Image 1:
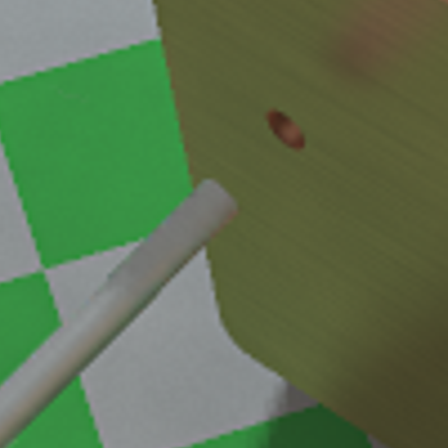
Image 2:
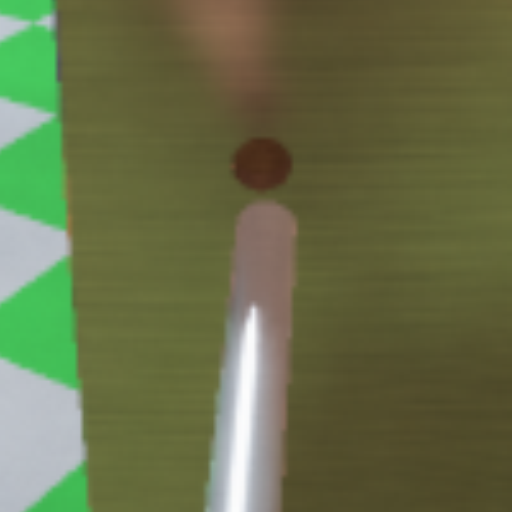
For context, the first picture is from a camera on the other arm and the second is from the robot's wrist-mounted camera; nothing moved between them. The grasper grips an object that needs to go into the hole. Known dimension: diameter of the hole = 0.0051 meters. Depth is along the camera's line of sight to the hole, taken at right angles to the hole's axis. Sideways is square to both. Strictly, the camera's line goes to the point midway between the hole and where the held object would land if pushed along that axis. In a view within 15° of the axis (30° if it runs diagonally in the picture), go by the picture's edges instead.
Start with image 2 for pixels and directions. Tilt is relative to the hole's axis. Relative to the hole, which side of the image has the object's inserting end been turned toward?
Right

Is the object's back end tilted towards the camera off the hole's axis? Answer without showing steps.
no
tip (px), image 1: x=222, y=195
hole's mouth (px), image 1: x=286, y=130
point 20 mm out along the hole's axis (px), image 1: x=161, y=261
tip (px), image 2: x=266, y=225
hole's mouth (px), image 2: x=261, y=164
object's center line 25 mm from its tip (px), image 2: x=247, y=459
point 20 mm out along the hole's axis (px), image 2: x=271, y=296
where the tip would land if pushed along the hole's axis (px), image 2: x=261, y=162
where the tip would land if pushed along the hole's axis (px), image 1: x=285, y=128

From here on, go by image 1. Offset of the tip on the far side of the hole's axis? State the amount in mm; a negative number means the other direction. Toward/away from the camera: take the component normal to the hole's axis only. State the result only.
0
